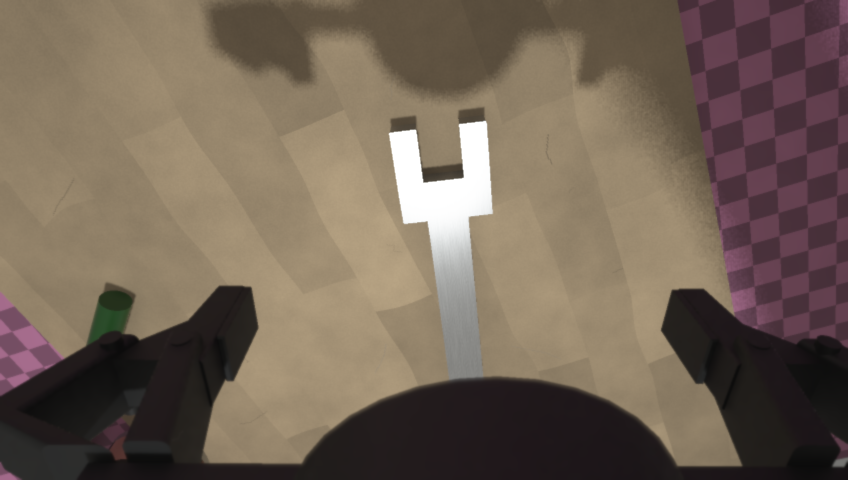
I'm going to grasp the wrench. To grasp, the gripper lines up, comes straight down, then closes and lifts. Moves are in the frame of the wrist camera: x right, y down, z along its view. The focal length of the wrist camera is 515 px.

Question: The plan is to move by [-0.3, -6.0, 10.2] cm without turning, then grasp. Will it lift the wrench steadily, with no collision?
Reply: No.

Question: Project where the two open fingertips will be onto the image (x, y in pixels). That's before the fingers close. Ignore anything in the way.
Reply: [321, 149] and [557, 151]
